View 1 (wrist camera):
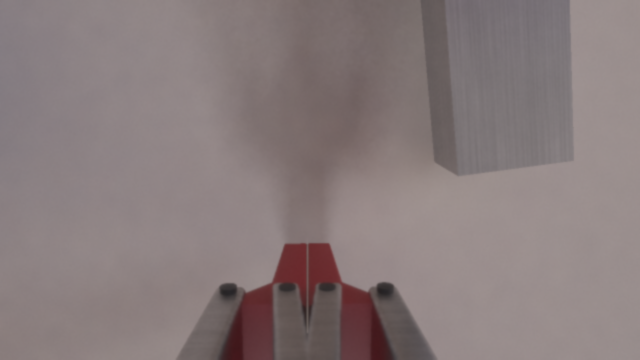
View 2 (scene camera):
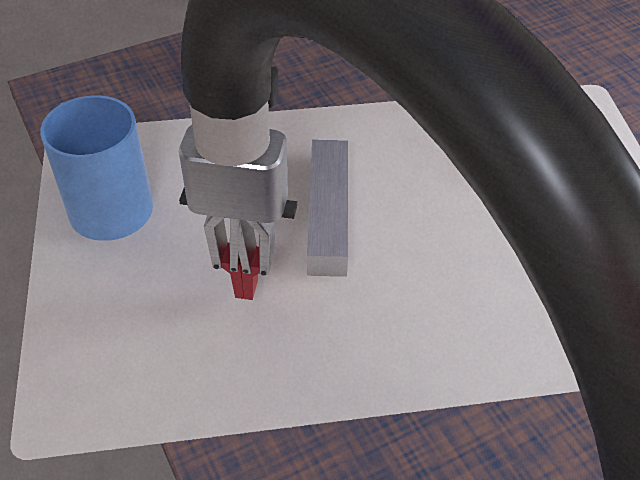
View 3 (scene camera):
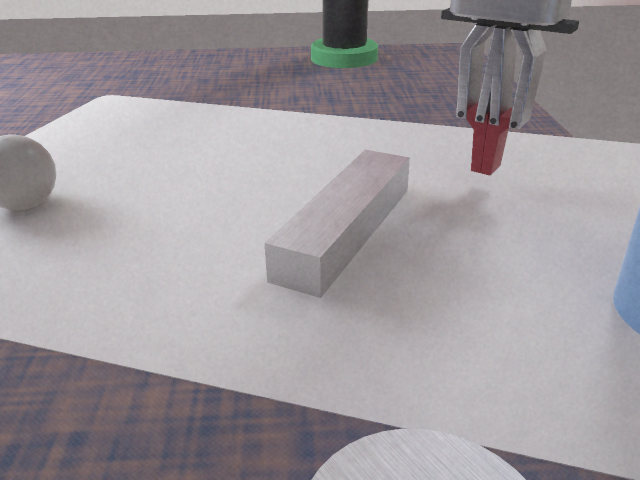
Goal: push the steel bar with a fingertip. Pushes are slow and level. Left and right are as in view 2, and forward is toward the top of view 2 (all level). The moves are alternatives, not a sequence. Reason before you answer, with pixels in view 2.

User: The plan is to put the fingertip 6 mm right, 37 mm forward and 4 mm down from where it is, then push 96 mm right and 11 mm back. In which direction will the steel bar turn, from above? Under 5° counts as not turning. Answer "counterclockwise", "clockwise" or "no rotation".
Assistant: Center of mass: (328, 204)
Path: (255, 260) to (360, 269)
Looking along the push, its line passes 76 mm right of the center of mass.
Pushing on the right turns it counterclockwise.
Answer: counterclockwise

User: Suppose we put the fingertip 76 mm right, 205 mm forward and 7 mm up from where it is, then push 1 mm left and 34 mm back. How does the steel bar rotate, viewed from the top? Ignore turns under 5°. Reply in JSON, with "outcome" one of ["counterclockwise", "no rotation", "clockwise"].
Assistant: Center of mass: (328, 204)
Path: (330, 129) to (329, 151)
The line of the push goes through the center of mass.
That leaves almost no lever to turn it.
Answer: {"outcome": "no rotation"}

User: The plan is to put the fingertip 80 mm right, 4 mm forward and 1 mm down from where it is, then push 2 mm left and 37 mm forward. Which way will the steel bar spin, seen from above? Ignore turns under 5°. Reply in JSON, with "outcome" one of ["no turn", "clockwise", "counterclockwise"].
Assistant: Center of mass: (328, 204)
Path: (336, 286) to (333, 254)
The line of the push goes through the center of mass.
That leaves almost no lever to turn it.
Answer: {"outcome": "no turn"}

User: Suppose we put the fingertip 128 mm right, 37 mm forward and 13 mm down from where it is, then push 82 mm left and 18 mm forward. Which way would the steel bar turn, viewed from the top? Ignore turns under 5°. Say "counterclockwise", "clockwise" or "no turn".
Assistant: Center of mass: (328, 204)
Path: (387, 266) to (299, 251)
Looking along the push, its line passes 56 mm left of the center of mass.
Pushing on the left turns it clockwise.
Answer: clockwise

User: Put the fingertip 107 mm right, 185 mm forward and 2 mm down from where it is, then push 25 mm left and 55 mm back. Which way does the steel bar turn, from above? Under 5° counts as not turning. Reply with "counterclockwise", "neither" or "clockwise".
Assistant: Center of mass: (328, 204)
Path: (360, 148) to (336, 186)
Looking along the push, its line passes 2 mm right of the center of mass.
The fingertip meets that side 67° from head-on, so it slides along it, and the force ends up right of the center of mass.
That turns it counterclockwise.
Answer: counterclockwise
